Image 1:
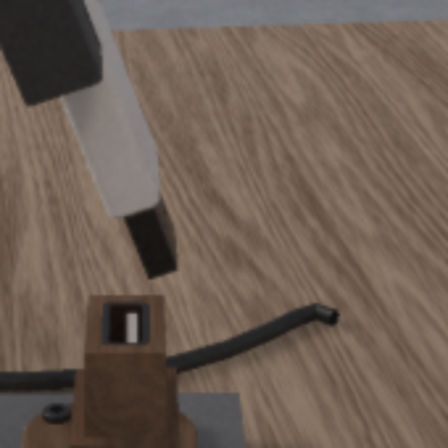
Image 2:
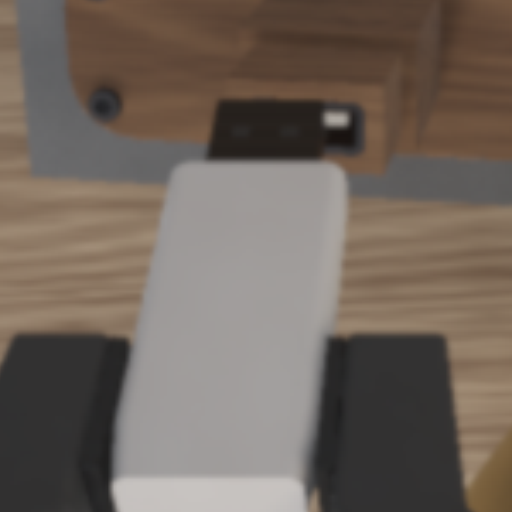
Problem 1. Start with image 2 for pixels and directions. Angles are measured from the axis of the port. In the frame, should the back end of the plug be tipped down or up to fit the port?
up

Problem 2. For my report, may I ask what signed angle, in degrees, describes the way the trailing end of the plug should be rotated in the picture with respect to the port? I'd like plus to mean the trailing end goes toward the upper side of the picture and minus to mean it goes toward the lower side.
+20°

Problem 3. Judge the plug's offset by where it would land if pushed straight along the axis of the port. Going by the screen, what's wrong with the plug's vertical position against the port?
It's high

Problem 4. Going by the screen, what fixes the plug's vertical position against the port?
Bring it lower

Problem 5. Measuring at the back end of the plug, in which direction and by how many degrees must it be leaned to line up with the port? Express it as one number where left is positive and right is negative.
+6°

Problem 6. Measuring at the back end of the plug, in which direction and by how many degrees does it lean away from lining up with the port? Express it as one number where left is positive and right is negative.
-6°

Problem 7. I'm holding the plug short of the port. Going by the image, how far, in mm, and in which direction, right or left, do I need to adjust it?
1.5 mm, right

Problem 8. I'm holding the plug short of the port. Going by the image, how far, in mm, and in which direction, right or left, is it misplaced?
1.5 mm, left
